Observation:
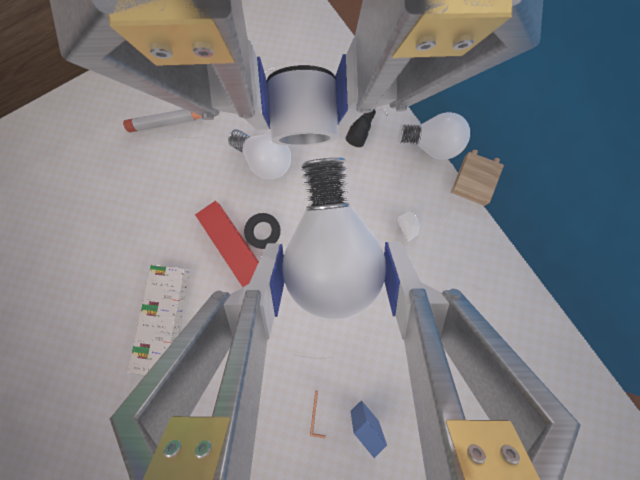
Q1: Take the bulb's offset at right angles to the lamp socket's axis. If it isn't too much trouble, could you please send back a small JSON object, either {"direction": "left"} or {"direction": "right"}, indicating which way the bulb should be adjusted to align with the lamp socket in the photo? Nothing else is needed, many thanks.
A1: {"direction": "left"}

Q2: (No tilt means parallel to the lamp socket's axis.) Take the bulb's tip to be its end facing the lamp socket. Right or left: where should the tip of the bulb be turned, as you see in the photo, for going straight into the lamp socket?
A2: right
